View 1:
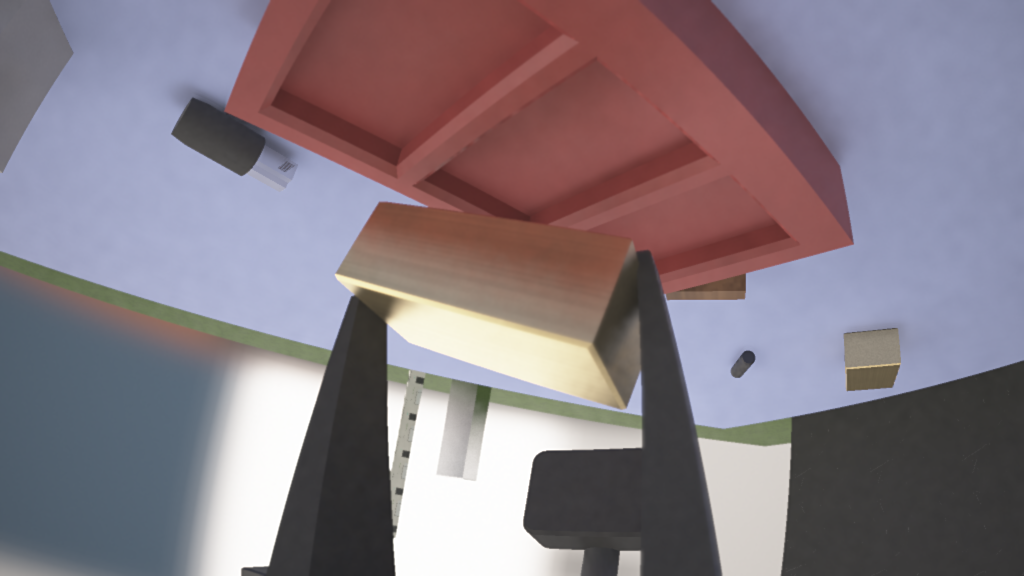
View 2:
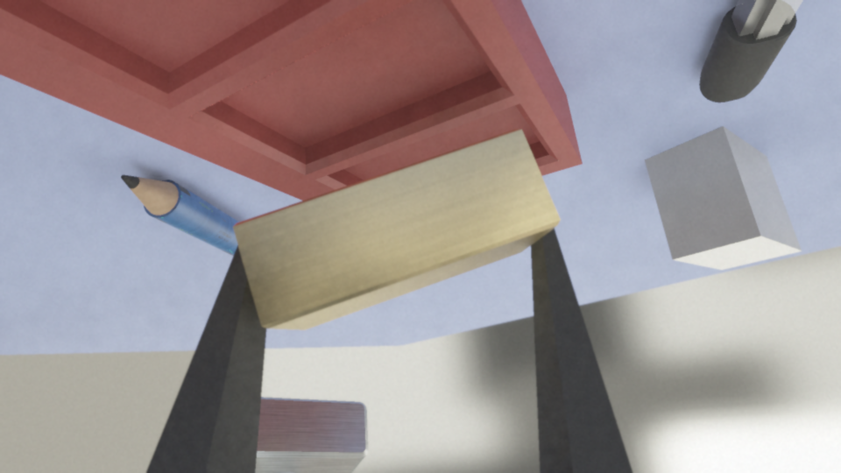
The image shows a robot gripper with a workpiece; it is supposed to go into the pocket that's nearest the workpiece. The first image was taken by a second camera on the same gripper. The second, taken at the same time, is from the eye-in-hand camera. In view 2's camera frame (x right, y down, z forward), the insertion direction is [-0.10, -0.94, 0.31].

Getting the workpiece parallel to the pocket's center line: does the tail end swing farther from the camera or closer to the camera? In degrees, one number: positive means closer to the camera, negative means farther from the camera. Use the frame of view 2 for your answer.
6
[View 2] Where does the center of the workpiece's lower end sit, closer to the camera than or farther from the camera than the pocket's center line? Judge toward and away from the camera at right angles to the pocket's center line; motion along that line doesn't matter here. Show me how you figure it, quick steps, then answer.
View 2: leading end at [384, 197], pocket at [354, 106]
View 1: leading end at [516, 259], pocket at [553, 173]
Let g be the gap along the axis, d the offset away from view 2's camera, and s the offset to the right in view 2
s ≈ 5.1 mm
In view 2 it looks 19.7 mm out along the axis: 0.83 g + 0.55 d - 0.01 s = 19.7
In view 1 it looks 19.0 mm out along the axis: 0.82 g - 0.54 d + 0.18 s = 19.0
Solving: g = 22.9 mm, d = 1.3 mm
Final answer: Farther
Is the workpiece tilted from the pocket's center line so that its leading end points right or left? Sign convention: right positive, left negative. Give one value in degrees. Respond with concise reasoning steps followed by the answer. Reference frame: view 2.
Leading end at [384, 197]
20 mm back along its center line: [414, 281]
If it were straight, that would be at [392, 285]
The difference has a component of 23.4 px right
At about 4.72 px/mm, that's 23.4 / 4.72 = 5.0 mm
Its tail end leans asin(5.0 / 20) = 14° that way, so its leading end points left
Final answer: -14
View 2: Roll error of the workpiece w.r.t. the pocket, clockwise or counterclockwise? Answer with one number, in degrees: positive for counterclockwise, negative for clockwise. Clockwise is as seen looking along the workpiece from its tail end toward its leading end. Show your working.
Across its leading end, its midline runs from [261, 238] to [501, 156]
Matched to the pocket, that would run from [292, 244] to [498, 138]
So it's rolled about 28° clockwise
Final answer: -28
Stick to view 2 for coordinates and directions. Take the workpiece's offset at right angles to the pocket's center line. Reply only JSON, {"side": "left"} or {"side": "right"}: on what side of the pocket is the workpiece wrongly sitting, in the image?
{"side": "right"}
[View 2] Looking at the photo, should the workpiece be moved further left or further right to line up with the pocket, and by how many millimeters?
Further left, 5.1 mm
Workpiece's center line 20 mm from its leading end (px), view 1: [476, 342]
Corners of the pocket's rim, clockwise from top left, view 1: [422, 186], [596, 67], [708, 163], [526, 239]
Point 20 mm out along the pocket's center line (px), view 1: [543, 249]
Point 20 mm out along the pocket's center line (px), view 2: [359, 184]
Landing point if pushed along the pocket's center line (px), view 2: [376, 108]
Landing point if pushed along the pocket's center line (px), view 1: [530, 171]
